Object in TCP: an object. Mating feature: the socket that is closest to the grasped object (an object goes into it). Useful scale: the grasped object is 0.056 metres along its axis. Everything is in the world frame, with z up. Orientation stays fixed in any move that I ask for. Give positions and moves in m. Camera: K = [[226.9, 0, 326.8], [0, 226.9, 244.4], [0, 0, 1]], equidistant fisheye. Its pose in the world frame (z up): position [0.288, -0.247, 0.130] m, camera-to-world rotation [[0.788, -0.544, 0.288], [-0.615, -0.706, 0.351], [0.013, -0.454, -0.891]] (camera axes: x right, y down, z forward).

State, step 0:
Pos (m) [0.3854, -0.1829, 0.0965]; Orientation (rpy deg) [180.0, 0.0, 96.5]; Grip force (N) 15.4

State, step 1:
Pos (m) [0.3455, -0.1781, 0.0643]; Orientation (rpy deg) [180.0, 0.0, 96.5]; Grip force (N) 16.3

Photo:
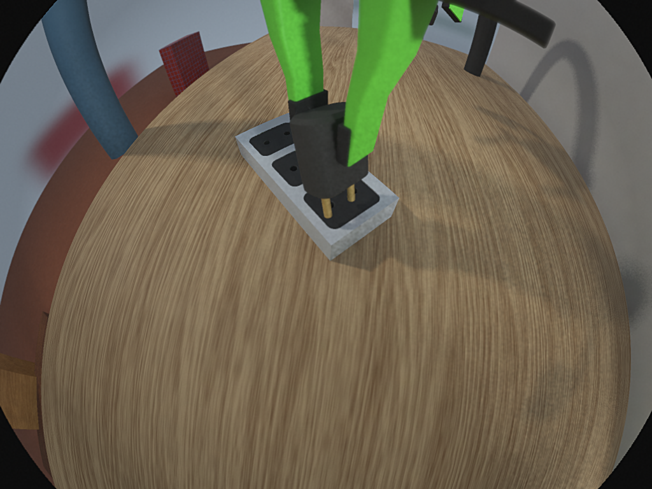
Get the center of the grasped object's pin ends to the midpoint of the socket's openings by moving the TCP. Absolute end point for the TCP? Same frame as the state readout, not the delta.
[0.3547, -0.1695, 0.0586]
